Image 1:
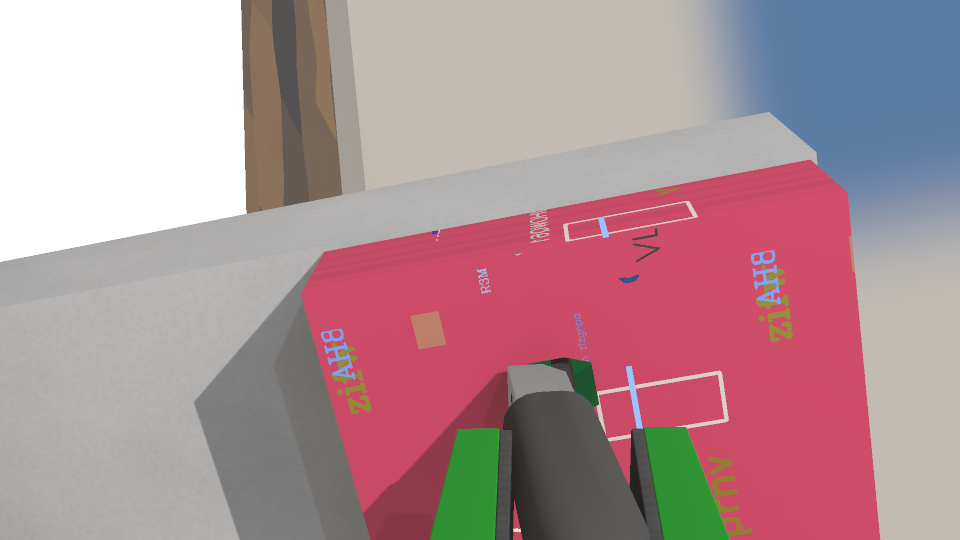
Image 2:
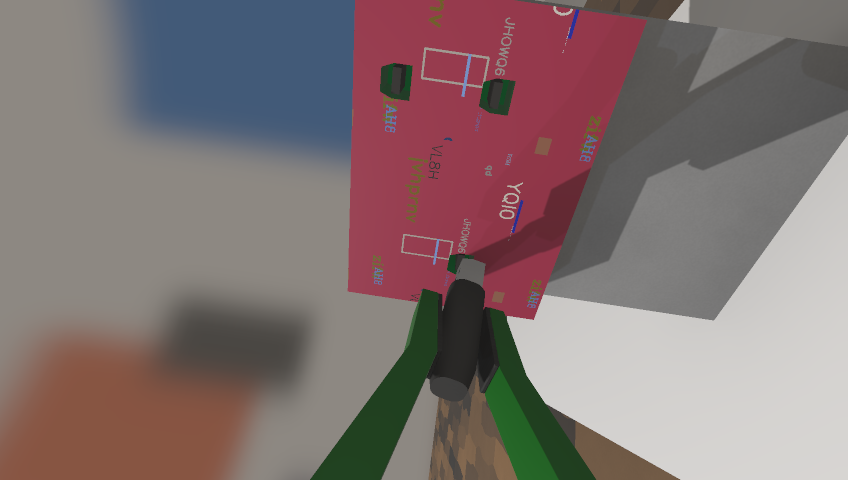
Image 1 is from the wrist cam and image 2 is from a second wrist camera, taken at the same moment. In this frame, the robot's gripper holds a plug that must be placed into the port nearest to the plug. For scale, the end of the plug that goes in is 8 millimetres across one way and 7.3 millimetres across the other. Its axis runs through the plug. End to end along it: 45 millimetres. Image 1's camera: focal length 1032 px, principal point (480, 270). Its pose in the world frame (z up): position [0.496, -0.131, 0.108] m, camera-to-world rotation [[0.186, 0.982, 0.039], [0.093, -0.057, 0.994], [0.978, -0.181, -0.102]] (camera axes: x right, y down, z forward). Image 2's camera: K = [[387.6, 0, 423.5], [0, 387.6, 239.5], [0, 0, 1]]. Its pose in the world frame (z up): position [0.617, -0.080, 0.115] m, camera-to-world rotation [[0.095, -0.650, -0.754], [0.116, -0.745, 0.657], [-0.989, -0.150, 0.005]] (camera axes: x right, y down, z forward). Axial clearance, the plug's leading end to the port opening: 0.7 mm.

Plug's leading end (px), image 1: (536, 393)
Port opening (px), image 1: (564, 388)
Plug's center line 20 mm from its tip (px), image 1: (559, 463)
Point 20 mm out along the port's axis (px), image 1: (572, 471)
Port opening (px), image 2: (460, 264)
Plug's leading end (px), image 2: (470, 268)
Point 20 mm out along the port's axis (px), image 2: (459, 305)
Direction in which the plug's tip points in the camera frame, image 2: [0.21, -0.56, 0.81]
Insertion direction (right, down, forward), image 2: [0.08, -0.53, 0.85]
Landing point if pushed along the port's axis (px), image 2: (470, 266)
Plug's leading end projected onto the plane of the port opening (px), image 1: (536, 391)

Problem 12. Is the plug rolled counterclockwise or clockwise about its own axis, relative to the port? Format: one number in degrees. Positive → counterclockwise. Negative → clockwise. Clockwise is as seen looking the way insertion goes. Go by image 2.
-10

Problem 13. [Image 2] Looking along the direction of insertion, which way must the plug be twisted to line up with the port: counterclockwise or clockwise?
counterclockwise

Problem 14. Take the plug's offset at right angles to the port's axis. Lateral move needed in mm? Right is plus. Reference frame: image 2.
-3.3 mm

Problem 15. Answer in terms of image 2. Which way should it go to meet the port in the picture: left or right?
Left

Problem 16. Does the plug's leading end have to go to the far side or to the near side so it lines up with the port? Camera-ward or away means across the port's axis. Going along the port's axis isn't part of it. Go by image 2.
Near side

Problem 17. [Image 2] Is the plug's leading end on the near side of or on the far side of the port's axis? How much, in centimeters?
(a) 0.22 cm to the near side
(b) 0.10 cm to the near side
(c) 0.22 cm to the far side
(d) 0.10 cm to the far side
d

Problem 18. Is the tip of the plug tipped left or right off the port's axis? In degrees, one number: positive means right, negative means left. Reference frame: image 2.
7

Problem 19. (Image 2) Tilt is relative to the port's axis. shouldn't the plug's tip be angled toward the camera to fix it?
no

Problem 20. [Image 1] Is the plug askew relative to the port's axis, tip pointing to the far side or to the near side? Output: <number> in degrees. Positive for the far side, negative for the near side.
4

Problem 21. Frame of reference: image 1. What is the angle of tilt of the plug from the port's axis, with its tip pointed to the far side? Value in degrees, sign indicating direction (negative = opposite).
4
